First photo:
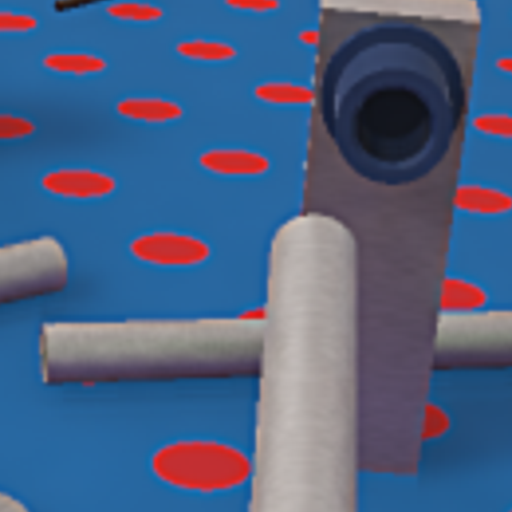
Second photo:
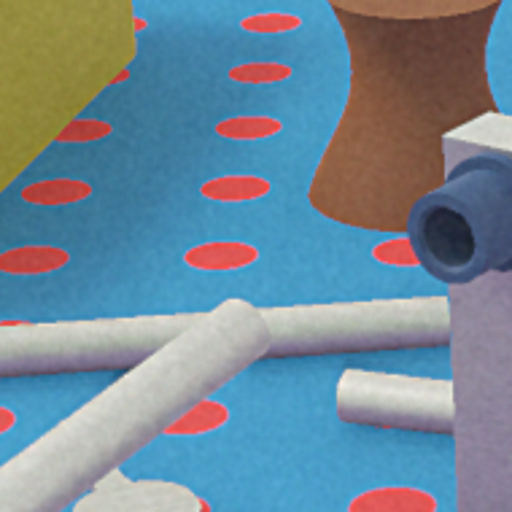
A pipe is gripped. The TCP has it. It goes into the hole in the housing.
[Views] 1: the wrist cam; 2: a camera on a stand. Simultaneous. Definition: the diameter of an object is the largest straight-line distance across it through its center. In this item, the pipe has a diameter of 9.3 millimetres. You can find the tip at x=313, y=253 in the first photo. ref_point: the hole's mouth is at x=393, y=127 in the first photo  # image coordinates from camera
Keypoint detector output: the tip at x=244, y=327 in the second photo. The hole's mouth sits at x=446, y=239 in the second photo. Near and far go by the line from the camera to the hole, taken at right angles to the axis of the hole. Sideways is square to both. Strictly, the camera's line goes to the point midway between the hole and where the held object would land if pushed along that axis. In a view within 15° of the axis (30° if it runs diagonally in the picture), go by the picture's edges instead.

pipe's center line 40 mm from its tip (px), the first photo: x=304, y=476
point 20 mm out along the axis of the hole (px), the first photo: x=397, y=182
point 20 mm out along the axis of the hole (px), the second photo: x=366, y=282
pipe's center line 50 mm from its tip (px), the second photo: x=10, y=504
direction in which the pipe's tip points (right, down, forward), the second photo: [0.49, -0.48, 0.73]
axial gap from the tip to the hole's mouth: 37.2 mm
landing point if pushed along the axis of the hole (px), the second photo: x=399, y=244
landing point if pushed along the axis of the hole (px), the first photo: x=319, y=142
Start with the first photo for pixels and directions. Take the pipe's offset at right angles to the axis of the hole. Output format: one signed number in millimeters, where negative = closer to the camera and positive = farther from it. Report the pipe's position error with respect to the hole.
1.7
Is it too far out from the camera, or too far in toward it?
Too far out from the camera, 1.7 mm.
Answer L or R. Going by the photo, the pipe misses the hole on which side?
L
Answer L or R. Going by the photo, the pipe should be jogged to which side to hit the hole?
R
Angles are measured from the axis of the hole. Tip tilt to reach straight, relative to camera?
7.7° away from the camera.
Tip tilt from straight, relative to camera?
7.7° toward the camera.
